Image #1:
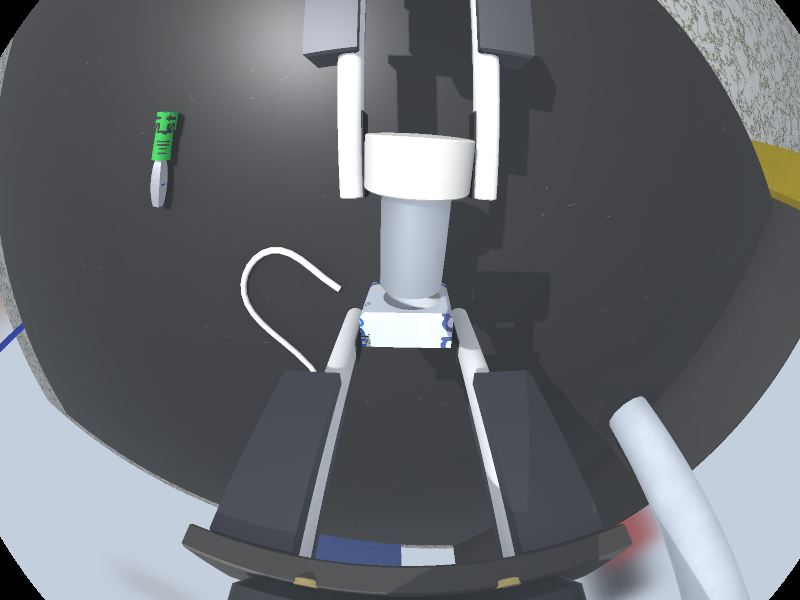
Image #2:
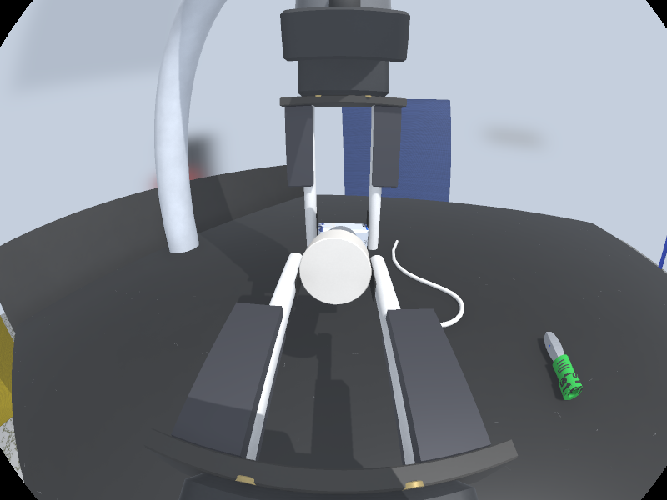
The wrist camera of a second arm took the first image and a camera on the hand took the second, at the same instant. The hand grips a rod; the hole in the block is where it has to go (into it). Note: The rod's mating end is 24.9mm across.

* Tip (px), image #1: [410, 282]
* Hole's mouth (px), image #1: [412, 296]
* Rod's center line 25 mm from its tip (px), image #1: [414, 224]
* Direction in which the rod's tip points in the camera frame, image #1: [-0.05, 0.83, 0.55]
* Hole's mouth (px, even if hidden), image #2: [339, 250]
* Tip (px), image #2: [340, 242]
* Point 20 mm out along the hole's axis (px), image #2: [339, 262]
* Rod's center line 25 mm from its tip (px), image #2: [338, 253]
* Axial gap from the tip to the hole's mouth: 12.5 mm
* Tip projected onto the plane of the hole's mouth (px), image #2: [340, 236]
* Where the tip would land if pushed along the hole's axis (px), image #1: [410, 309]
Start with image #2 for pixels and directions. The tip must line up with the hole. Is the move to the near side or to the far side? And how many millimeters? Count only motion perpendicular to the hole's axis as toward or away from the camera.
12.5 mm to the far side
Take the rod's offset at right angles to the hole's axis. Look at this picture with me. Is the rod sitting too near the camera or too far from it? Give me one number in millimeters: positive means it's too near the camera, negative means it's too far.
+12.5 mm
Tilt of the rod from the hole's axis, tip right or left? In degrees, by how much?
3° right
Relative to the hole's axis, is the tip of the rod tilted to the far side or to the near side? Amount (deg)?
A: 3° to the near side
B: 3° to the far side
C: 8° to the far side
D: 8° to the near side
C
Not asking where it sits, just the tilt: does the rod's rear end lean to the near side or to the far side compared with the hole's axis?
Near side
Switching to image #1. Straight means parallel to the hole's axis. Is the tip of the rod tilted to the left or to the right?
The tip is tilted to the left.
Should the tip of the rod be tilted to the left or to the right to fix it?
The tip should be tilted to the right.
